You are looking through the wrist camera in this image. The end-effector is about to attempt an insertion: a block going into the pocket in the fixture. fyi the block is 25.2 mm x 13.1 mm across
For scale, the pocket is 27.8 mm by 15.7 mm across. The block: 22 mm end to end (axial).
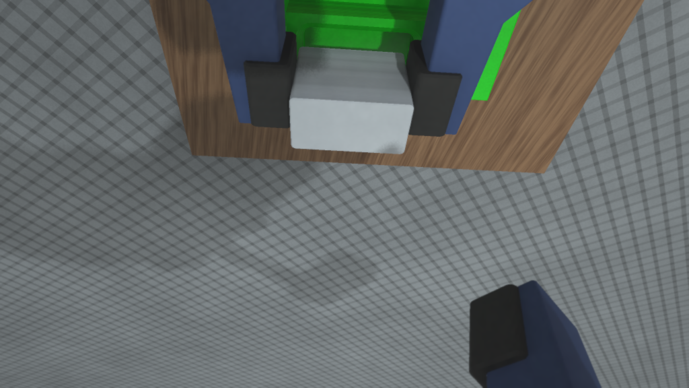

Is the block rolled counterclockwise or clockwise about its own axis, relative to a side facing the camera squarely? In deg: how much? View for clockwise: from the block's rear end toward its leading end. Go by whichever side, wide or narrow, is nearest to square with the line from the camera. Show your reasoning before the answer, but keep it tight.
Across its leading end, its midline runs from [299, 70] to [400, 77]
Square to the camera, that would run from [299, 73] to [400, 73]
So it's rolled about 4° clockwise
Final answer: Clockwise, 4 degrees
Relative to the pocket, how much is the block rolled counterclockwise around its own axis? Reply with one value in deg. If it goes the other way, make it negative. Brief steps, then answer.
Across its leading end, its midline runs from [299, 70] to [400, 77]
Matched to the pocket, that would run from [299, 70] to [400, 77]
So it's rolled about 0°
Final answer: 0
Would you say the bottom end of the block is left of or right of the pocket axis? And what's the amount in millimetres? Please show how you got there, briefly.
Leading end at [350, 73], pocket at [357, 62]
Gap along the axis ≈ 4.9 mm
Pushed straight in, it lands at [350, 64]
Its miss has a component of 7.1 px left
Scale that way ≈ 3.87 px/mm
Offset = 7.1 / 3.87 = 1.8 mm
Final answer: Left, 1.8 mm
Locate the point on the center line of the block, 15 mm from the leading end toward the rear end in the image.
[349, 108]
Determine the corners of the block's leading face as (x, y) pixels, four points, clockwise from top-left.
[299, 45], [404, 52], [396, 99], [300, 93]
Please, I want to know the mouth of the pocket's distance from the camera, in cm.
10.9 cm
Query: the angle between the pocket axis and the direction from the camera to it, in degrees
28 degrees
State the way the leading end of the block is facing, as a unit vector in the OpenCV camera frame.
[0.01, -0.72, 0.69]
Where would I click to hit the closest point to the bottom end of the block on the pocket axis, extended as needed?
[357, 72]
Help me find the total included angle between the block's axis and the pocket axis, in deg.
0 degrees
